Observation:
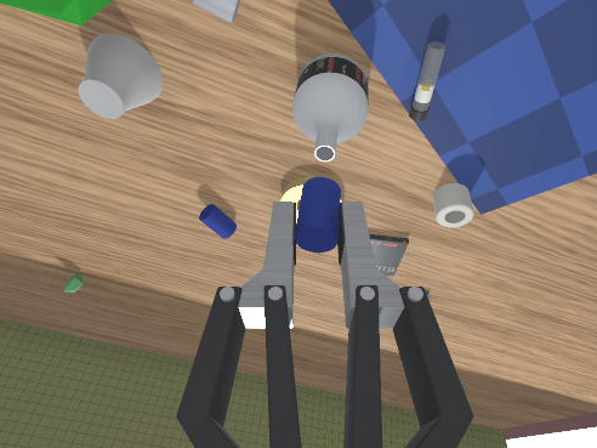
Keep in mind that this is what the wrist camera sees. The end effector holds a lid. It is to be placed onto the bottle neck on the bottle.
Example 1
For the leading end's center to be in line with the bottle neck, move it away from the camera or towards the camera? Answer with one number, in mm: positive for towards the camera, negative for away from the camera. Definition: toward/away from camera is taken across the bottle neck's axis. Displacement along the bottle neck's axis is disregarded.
2.7
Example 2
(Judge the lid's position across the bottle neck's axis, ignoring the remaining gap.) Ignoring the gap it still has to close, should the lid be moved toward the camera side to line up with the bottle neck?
Yes
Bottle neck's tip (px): (324, 153)
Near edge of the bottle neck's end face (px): (325, 145)
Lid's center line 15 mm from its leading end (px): (318, 217)
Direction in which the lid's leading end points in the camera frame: [0.11, -0.79, 0.61]
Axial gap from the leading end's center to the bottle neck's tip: 21.8 mm
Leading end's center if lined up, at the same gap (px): (320, 186)
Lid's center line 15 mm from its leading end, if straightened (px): (318, 216)
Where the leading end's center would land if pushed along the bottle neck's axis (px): (325, 158)
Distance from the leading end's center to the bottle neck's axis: 2.8 mm
